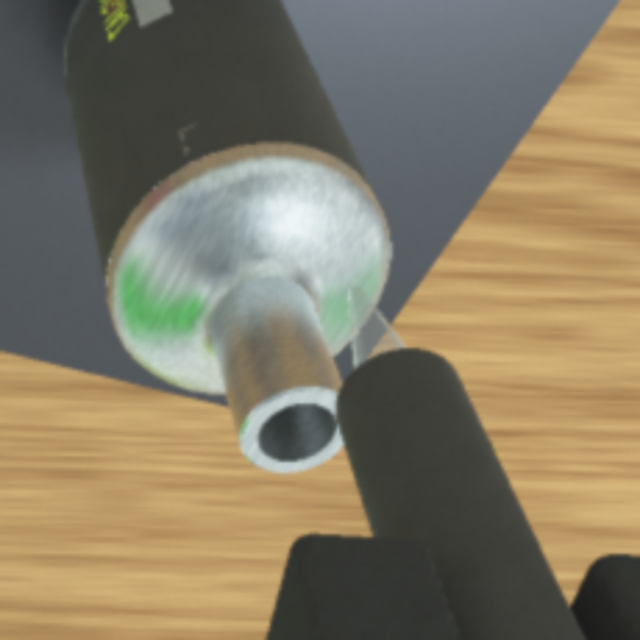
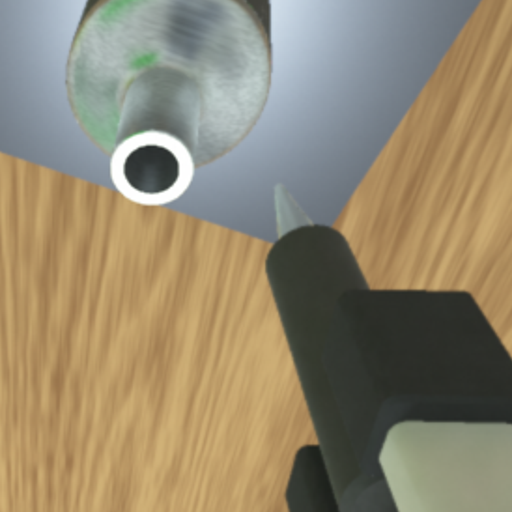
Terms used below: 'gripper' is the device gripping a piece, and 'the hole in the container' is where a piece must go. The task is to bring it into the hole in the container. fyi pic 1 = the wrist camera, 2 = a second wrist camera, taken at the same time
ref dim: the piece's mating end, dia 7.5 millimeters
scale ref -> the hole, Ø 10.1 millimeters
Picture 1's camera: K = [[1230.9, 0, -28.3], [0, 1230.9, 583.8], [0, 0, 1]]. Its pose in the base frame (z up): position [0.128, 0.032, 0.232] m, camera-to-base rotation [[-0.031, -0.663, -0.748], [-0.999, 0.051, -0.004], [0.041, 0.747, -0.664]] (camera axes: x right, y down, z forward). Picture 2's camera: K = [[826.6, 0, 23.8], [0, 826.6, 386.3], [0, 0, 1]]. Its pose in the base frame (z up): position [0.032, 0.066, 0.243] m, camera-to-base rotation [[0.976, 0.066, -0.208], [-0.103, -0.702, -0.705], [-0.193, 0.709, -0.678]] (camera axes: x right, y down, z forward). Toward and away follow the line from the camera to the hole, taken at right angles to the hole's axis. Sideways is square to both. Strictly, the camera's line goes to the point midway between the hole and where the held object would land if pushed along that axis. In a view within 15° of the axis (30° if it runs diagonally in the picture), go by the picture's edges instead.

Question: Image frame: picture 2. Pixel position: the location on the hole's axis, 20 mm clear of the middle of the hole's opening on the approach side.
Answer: [140, 237]
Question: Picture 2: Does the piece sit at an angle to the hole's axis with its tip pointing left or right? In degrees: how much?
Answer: left, 8 deg
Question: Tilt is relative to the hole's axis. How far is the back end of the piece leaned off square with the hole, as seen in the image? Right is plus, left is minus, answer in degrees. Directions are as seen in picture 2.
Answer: 8°
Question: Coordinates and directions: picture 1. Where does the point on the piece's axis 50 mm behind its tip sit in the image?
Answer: [461, 565]
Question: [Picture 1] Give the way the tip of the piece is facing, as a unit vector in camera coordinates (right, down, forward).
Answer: [0.06, -0.64, 0.76]
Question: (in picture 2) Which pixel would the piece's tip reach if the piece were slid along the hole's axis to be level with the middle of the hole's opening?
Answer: [278, 186]
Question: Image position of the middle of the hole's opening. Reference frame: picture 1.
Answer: [297, 433]
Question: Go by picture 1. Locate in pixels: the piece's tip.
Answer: [354, 291]
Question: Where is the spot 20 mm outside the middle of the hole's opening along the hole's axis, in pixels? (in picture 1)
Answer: [333, 545]
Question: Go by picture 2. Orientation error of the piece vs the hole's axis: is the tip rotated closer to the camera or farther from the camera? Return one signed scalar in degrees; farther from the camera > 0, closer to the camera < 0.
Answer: +5
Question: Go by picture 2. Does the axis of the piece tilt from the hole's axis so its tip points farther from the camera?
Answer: yes
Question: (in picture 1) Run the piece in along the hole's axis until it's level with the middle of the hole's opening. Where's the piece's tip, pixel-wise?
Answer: [353, 290]
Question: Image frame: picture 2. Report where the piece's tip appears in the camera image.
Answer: [278, 187]
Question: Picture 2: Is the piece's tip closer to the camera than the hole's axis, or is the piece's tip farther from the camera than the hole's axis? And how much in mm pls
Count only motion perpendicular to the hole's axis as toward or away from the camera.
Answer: farther, 2.9 mm
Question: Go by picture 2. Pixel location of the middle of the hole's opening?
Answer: [151, 169]
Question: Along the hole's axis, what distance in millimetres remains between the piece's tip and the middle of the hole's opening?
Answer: 0.3 mm
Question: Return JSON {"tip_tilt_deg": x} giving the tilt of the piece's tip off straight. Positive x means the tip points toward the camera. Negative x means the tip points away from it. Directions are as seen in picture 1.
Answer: {"tip_tilt_deg": -10}
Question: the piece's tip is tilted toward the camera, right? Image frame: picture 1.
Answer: no
